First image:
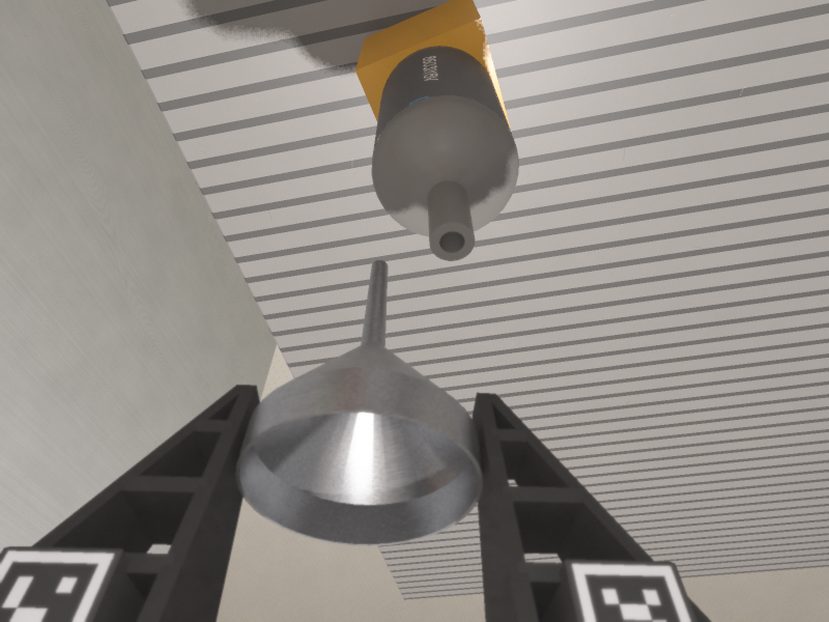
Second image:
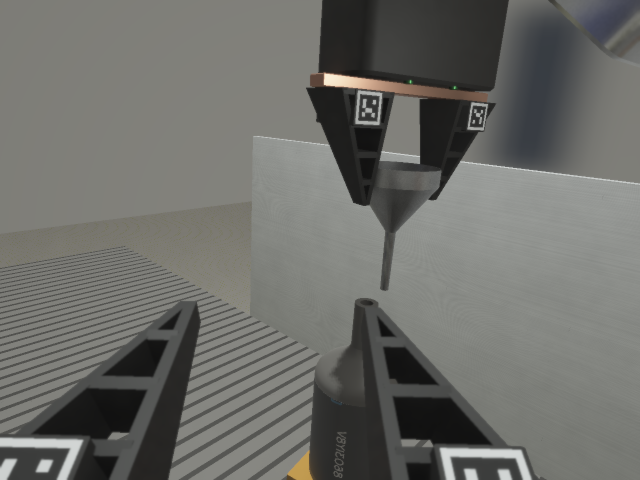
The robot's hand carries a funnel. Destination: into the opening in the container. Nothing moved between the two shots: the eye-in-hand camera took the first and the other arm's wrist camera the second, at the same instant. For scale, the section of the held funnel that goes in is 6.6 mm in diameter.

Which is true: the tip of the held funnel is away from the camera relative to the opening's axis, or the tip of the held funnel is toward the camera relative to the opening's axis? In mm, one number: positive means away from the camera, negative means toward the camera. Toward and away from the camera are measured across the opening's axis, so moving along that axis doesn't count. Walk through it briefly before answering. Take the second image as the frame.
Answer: The second image: leading end at (384, 289), opening at (366, 302)
The first image: leading end at (379, 266), opening at (452, 242)
Let g be the gap along the axis, d the offset away from the second image's camera, and s the offset to the right in the second image
s ≈ 9.6 mm
In the second image it looks 9.9 mm out along the axis: 0.91 g + 0.41 d - 0.01 s = 9.9
In the first image it looks -23.7 mm across the axis (right is positive): -0.8 d - 0.59 s = -23.7
Solving: g = 0.8 mm, d = 22.5 mm
So: 22.5
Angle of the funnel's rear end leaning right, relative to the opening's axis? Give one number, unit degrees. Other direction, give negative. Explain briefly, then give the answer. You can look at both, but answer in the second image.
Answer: Leading end at (384, 289)
50 mm back along its center line: (392, 212)
If it were straight, that would be at (392, 212)
The difference has a component of 0.0 px right
At about 1.68 px/mm, that's 0.0 / 1.68 = 0.0 mm
Its rear end leans asin(0.0 / 50) = 0° that way
So: 0
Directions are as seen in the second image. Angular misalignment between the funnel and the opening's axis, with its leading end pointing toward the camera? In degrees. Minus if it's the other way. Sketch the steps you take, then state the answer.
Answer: If it were straight, the funnel would be seen about 68° from end-on
It's seen about 68° from end-on
Its rear end leans 68 - 68 = 0°
So: 0
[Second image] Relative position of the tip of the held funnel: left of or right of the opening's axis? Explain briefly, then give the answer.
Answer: Leading end at (384, 289), opening at (366, 302)
Gap along the axis ≈ 1.0 mm
Pushed straight in, it lands at (384, 290)
Its miss has a component of 15.8 px right
Scale that way ≈ 1.64 px/mm
Offset = 15.8 / 1.64 = 9.6 mm
So: Right
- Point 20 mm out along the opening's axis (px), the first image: (456, 280)
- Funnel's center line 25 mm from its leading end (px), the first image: (375, 318)
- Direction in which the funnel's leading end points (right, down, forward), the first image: [0.00, -0.64, 0.77]
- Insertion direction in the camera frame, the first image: [0.00, -0.64, 0.77]
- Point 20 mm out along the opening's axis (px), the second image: (369, 271)
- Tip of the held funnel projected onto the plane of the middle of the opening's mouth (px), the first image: (380, 265)
